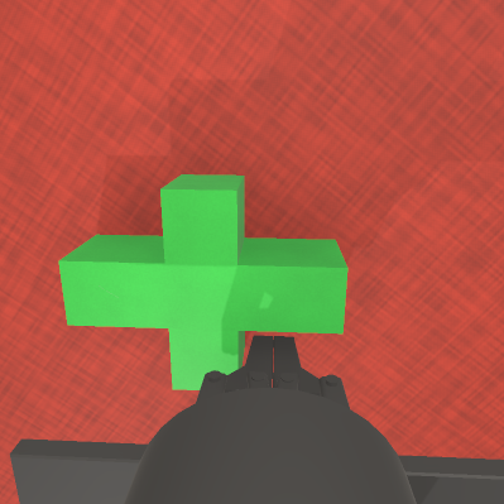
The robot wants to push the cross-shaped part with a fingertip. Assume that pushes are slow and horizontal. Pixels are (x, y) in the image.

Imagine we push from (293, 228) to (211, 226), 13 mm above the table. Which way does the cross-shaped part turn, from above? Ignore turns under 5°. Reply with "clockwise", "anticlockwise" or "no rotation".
anticlockwise
